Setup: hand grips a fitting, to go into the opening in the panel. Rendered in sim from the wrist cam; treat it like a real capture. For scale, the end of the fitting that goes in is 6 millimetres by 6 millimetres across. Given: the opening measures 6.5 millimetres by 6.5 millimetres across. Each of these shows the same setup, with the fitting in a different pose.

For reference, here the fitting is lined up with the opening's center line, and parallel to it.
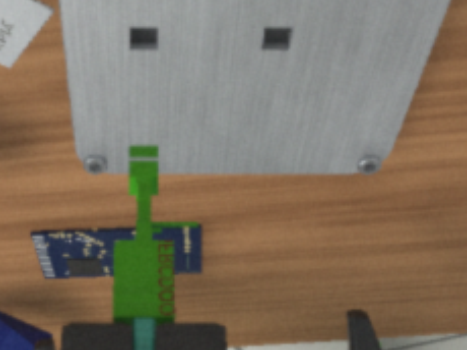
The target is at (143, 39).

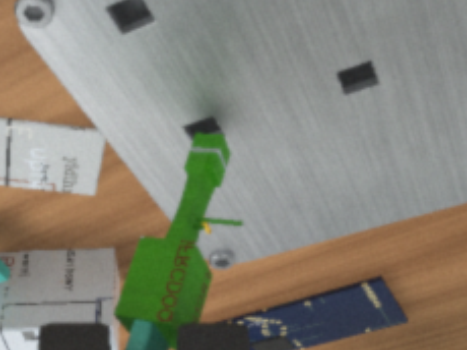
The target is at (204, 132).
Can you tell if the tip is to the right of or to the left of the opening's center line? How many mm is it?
1.7 mm right
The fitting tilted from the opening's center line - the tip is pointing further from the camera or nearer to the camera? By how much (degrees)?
6.8 deg nearer
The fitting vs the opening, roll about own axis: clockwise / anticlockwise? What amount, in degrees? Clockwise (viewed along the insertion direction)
8.4 deg clockwise
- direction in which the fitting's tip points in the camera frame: [0.29, -0.86, 0.42]
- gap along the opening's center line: 3.8 mm

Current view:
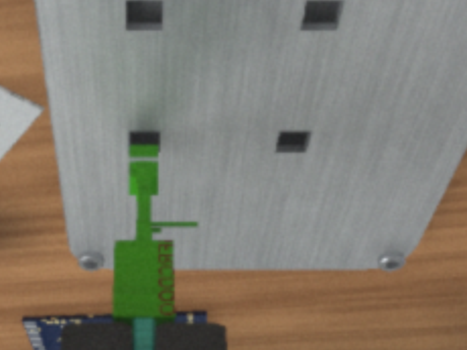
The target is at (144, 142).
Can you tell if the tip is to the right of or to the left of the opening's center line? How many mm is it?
0.1 mm left
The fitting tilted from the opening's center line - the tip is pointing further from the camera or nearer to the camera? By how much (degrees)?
0.0 deg
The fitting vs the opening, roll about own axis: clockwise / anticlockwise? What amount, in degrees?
0.0 deg
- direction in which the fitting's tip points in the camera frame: [0.00, -0.82, 0.57]
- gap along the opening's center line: 3.3 mm

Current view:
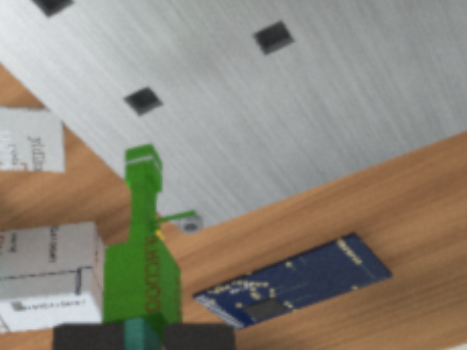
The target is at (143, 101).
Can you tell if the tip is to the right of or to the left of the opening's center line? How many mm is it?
0.0 mm
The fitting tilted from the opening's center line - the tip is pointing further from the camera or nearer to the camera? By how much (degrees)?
0.0 deg
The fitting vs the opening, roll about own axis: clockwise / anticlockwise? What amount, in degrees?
12.6 deg clockwise
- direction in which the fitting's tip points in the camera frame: [0.00, -0.82, 0.57]
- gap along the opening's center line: 15.7 mm

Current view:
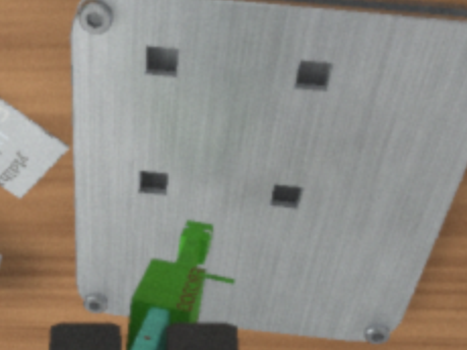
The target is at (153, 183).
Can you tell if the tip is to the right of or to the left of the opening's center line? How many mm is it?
11.9 mm right
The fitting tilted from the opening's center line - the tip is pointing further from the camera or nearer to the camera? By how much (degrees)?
15.6 deg further
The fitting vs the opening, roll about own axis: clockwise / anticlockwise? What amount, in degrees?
0.3 deg clockwise
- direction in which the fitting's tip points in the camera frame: [0.24, -0.45, 0.86]
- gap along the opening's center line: 13.2 mm

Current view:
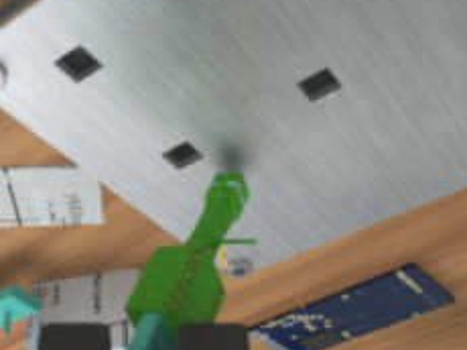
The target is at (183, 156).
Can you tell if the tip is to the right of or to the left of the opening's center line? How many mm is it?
10.1 mm right
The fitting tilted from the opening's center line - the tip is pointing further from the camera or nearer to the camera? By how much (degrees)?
11.2 deg further
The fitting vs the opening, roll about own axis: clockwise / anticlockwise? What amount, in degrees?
15.4 deg clockwise
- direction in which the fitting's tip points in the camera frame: [0.38, -0.69, 0.62]
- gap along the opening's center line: 3.1 mm

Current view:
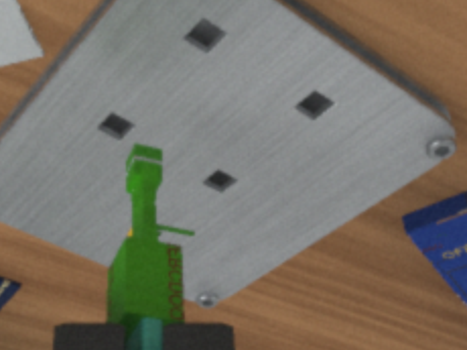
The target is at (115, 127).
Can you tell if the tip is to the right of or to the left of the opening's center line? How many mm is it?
6.4 mm right
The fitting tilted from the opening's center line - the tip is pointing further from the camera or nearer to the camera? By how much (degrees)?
0.8 deg nearer
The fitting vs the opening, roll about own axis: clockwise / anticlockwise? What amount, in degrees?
17.8 deg anticlockwise
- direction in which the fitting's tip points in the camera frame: [0.00, -0.82, 0.57]
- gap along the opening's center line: 16.5 mm

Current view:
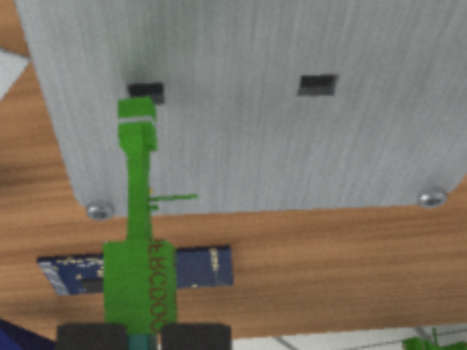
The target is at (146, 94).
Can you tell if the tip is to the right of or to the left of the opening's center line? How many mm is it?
1.7 mm left
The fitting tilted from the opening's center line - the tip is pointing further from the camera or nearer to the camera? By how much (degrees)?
17.4 deg nearer
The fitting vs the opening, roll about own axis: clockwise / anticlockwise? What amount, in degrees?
7.5 deg anticlockwise
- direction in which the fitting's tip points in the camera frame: [-0.02, -0.99, 0.13]
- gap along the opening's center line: 2.3 mm
